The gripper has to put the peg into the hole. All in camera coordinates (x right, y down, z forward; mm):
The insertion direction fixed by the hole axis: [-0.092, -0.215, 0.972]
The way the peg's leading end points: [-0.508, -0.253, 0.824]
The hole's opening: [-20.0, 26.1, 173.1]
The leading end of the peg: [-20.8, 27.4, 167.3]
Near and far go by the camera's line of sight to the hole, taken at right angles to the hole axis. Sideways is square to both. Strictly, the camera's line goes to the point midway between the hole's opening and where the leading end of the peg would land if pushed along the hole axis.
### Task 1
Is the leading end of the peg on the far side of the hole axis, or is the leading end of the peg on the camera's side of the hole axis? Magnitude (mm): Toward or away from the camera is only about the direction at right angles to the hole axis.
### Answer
0.1 mm to the far side
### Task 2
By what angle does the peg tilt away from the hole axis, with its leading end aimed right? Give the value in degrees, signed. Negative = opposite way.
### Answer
-25
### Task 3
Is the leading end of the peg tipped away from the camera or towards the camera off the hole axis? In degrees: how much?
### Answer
2 degrees towards
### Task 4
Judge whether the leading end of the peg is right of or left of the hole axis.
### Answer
left
